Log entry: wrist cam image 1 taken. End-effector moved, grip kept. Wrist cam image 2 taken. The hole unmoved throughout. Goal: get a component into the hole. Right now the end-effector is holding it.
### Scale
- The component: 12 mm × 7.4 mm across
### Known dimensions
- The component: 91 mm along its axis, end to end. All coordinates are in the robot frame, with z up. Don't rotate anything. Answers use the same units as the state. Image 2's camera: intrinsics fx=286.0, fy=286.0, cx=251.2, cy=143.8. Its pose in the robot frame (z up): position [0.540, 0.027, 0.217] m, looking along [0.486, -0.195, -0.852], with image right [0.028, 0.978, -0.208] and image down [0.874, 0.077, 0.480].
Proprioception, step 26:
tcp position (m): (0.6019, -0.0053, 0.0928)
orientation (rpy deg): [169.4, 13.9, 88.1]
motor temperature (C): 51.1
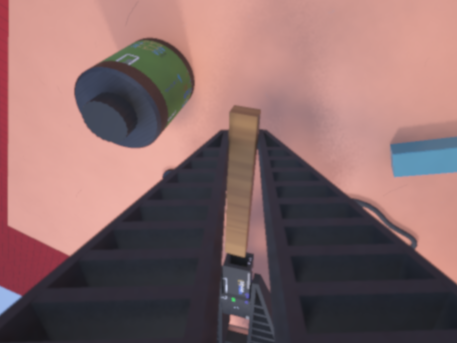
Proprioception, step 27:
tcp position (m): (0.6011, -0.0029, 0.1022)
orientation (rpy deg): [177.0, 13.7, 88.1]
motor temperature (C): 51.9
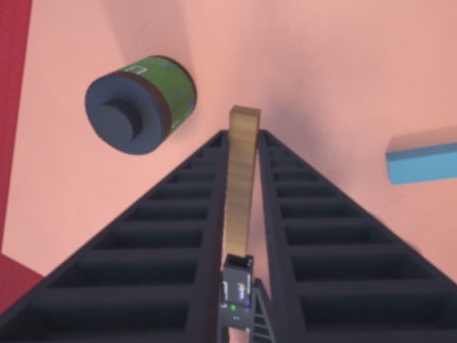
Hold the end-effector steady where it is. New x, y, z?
(0.6011, -0.0029, 0.1022)
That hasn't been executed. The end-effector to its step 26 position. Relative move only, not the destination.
(0.0008, -0.0024, -0.0094)
